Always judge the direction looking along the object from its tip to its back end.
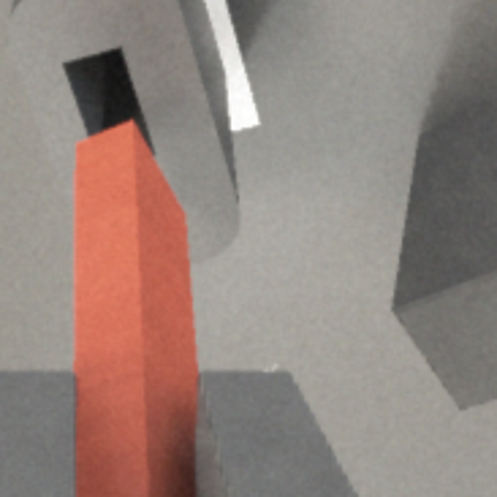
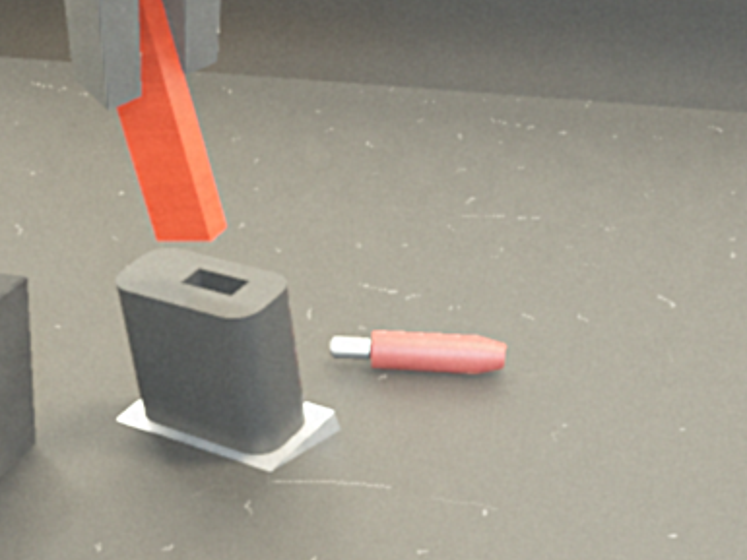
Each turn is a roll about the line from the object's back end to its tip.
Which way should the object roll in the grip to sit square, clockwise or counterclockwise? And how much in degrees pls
Counterclockwise, 26°
